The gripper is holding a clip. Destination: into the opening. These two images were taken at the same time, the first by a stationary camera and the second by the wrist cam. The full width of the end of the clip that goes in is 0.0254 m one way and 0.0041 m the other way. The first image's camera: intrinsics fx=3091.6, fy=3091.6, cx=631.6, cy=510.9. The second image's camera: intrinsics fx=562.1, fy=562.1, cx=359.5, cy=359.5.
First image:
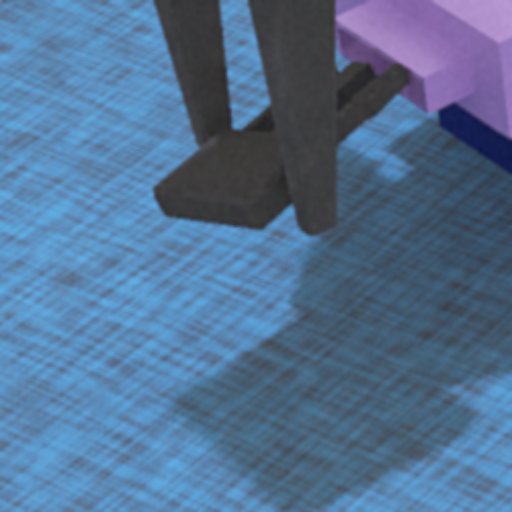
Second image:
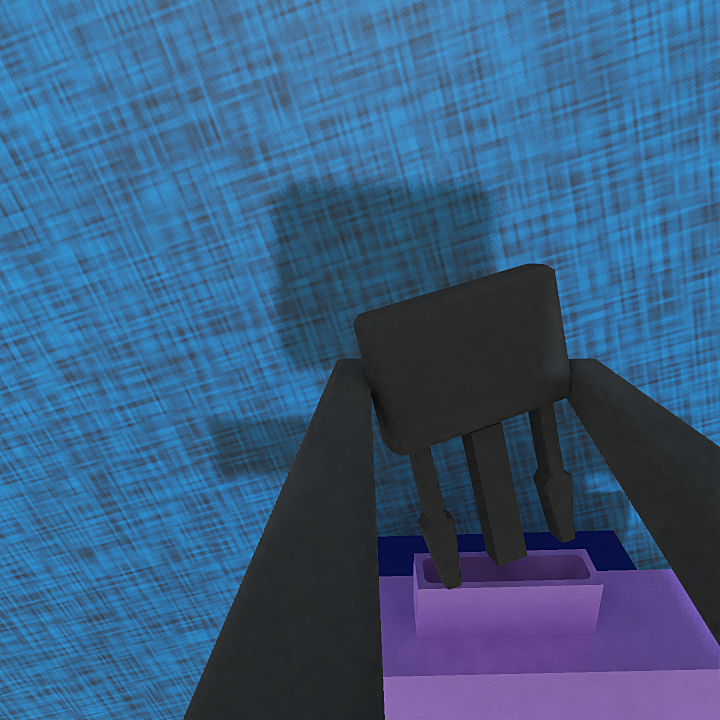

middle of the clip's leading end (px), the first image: [367, 69]
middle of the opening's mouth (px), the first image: [380, 65]
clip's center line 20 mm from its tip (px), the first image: [295, 131]
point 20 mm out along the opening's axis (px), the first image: [291, 107]
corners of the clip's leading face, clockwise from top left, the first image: [323, 57], [402, 63], [411, 82], [333, 75]
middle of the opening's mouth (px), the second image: [504, 568]
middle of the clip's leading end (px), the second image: [507, 556]
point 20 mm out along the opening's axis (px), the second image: [514, 466]
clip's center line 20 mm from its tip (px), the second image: [484, 446]
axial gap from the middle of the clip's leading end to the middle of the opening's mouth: 2.8 mm
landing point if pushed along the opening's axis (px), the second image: [505, 569]
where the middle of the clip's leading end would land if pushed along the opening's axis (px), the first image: [379, 63]
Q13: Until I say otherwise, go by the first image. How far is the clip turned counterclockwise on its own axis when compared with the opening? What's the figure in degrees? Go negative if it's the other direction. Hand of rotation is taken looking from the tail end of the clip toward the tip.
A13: +16.3
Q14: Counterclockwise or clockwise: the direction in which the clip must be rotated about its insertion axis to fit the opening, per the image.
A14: clockwise
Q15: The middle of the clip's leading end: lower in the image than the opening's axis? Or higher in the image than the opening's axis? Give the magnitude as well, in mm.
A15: 0.3 mm higher
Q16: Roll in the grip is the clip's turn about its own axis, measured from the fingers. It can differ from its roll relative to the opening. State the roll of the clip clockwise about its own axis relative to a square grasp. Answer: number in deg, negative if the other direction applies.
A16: -15.1
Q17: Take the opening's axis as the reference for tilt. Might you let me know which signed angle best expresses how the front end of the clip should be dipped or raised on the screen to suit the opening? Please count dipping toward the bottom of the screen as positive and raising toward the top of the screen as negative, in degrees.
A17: +13.2°
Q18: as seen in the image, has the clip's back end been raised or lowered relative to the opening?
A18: it's been lowered.
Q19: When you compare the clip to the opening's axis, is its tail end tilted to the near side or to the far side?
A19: near side
